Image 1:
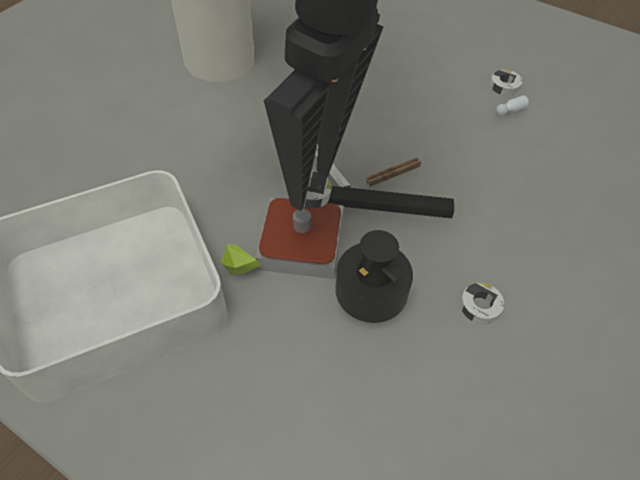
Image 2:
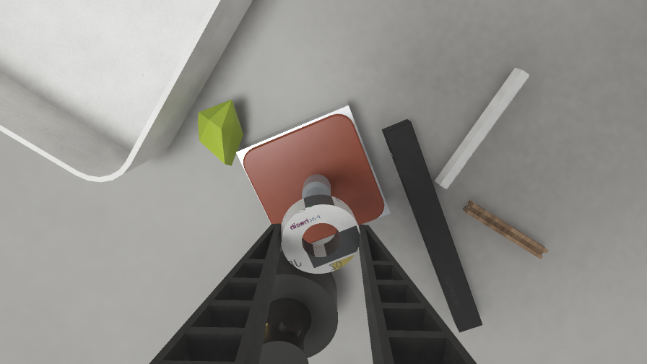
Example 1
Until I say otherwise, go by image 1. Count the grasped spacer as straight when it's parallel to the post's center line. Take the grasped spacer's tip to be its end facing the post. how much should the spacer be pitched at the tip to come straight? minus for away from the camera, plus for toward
-4°

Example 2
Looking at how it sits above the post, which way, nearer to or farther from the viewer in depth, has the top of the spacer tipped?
Away from the viewer

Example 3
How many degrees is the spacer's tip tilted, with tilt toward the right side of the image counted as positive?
-8°

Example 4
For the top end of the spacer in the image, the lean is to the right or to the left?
right

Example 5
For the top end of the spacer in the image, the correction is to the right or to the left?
left

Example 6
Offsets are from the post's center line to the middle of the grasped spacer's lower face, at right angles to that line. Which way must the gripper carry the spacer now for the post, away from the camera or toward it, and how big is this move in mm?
Away from the camera, 1.2 mm.

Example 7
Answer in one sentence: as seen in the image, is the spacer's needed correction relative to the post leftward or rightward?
Its needed correction is leftward.
